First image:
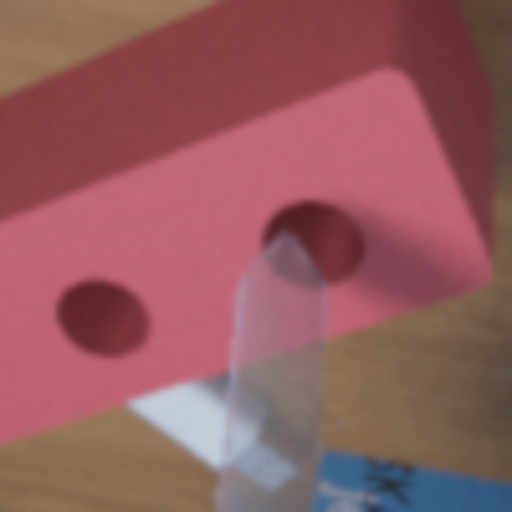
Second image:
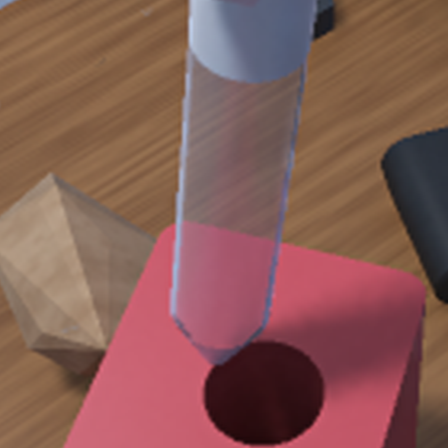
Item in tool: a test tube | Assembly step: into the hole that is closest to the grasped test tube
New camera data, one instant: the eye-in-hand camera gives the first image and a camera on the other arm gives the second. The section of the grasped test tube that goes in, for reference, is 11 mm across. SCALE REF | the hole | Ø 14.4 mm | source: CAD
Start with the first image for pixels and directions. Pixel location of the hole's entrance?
(312, 245)
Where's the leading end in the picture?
(286, 242)
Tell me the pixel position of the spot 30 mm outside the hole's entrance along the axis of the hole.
(288, 381)
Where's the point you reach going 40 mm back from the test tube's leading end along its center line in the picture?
(270, 465)
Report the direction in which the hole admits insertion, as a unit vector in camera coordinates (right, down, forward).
[0.13, -0.69, 0.71]
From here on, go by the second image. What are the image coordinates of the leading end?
(215, 355)
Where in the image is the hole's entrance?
(264, 392)
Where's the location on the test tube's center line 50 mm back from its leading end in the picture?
(247, 57)
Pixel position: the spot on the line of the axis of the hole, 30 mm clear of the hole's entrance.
(254, 236)
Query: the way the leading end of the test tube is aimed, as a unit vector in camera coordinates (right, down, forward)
[-0.10, 0.68, 0.73]
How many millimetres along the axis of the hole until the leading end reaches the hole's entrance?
6.5 mm
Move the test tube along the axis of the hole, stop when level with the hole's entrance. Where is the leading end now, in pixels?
(218, 385)
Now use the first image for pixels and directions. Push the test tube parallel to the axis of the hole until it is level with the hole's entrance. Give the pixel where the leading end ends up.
(291, 215)
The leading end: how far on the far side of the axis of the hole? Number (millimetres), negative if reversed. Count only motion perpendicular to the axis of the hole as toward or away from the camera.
-4.1
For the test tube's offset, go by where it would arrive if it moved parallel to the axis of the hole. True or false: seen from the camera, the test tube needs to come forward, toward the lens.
False
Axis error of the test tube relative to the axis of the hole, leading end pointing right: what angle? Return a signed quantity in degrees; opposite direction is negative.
-5
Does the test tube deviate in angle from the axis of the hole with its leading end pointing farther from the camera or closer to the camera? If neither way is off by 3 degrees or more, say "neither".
closer
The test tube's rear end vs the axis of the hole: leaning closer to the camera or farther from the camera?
farther
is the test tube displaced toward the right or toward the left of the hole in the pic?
toward the left
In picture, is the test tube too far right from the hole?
No
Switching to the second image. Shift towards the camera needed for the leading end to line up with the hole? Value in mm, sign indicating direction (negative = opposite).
1.4
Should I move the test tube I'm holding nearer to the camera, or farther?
I should move it nearer.
